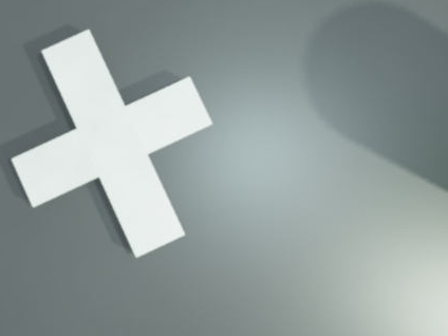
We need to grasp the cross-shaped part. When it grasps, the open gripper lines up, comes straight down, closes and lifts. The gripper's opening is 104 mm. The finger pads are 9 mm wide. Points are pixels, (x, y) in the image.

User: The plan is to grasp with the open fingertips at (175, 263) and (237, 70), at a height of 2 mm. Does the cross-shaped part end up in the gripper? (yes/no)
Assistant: no
